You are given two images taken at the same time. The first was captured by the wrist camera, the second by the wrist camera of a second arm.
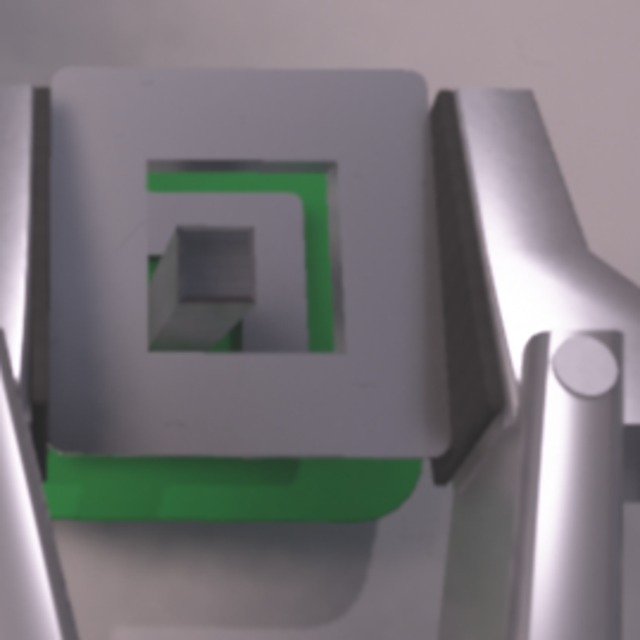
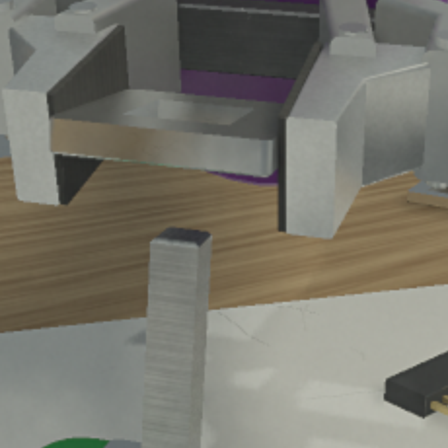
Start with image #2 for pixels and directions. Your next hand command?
It's lined up and straight, so guide it straight on.
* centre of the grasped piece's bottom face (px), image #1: [236, 264]
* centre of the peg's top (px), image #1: [217, 263]
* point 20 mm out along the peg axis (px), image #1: [243, 225]
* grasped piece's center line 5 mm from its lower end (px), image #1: [244, 254]
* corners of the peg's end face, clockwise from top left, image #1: [183, 230], [248, 230], [250, 296], [184, 295]
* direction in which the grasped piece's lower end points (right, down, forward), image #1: [0.00, 0.28, 0.96]
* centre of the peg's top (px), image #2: [182, 234]
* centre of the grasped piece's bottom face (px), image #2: [189, 143]
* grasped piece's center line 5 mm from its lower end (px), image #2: [191, 111]
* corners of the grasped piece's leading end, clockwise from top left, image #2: [45, 153], [128, 117], [311, 136], [269, 178]
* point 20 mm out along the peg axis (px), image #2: [188, 105]
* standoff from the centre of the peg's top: 13.7 mm
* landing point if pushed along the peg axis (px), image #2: [185, 230]
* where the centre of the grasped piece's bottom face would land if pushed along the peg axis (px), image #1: [219, 286]
